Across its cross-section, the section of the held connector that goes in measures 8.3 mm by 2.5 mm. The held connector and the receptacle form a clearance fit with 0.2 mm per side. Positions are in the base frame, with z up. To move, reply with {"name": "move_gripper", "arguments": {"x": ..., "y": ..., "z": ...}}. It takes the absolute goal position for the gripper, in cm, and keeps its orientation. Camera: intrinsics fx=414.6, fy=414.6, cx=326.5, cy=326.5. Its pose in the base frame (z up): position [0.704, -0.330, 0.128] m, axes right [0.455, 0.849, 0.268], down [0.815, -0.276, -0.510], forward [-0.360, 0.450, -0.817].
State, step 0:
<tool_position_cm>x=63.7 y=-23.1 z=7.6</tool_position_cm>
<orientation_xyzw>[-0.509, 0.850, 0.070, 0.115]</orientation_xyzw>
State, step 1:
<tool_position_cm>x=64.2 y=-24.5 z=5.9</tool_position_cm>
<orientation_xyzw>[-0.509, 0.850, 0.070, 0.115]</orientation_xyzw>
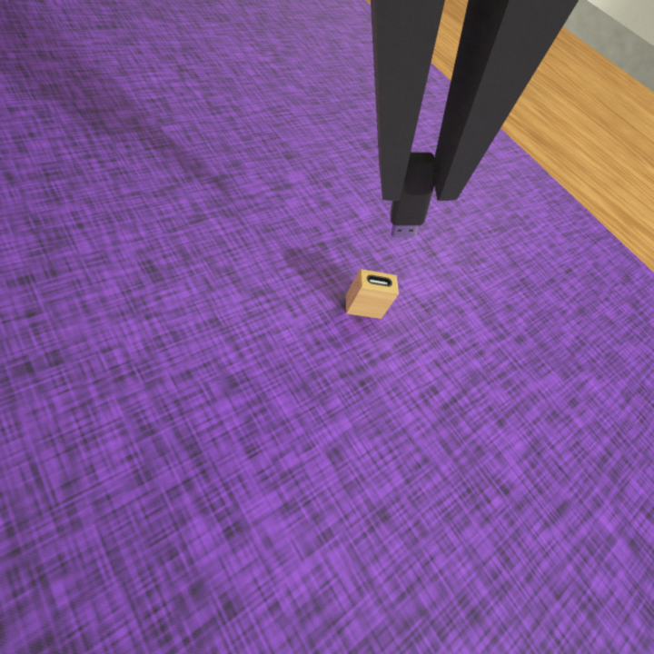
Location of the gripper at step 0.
x=63.7 y=-23.1 z=7.6

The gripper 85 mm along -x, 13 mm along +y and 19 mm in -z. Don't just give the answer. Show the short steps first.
Now at x=64.2 y=-24.5 z=5.9
Move by x=-8.5 y=1.3 z=-1.9
x: 64.2 - 8.5 = 55.7
y: -24.5 + 1.3 = -23.2
z: 5.9 - 1.9 = 4.0
=> {"name": "move_gripper", "arguments": {"x": 55.7, "y": -23.2, "z": 4.0}}

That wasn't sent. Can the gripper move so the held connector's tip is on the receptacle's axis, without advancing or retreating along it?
{"name": "move_gripper", "arguments": {"x": 64.4, "y": -24.6, "z": 5.9}}
